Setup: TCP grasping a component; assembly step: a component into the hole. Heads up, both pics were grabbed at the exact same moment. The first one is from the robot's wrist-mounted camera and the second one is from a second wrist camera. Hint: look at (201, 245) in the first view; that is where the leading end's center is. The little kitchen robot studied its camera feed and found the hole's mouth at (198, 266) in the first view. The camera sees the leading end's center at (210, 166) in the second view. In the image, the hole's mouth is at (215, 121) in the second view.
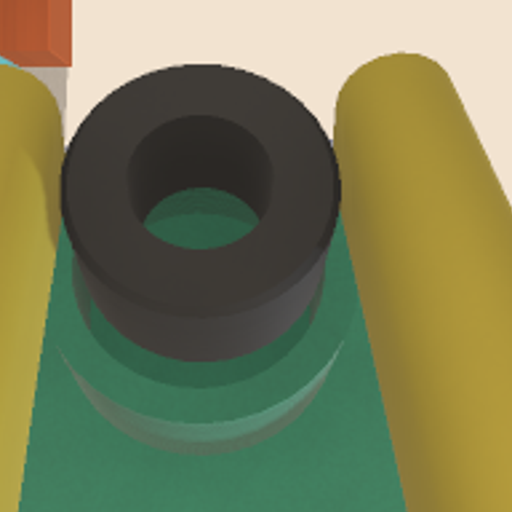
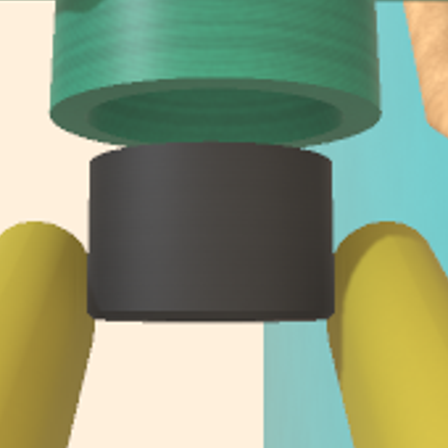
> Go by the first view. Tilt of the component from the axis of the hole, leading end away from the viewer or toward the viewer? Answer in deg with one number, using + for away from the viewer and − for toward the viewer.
0
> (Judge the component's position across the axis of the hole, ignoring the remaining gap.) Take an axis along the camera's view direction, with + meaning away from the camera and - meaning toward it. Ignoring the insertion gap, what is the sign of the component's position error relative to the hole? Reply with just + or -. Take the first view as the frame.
+
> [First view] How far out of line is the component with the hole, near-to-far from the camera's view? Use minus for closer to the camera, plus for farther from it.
+0.8 mm
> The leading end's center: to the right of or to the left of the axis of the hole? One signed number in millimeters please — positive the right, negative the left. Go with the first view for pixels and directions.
0.5
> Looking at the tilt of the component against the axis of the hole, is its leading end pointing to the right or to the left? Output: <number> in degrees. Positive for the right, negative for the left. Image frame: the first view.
0
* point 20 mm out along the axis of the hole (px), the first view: (195, 200)
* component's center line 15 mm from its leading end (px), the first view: (200, 193)
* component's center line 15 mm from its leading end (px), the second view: (210, 293)
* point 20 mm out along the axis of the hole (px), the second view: (215, 291)
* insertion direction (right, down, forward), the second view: [0.00, -0.95, 0.32]
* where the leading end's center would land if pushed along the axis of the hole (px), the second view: (210, 123)
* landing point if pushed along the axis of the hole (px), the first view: (202, 260)
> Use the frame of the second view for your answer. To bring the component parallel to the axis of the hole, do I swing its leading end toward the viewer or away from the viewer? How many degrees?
0°
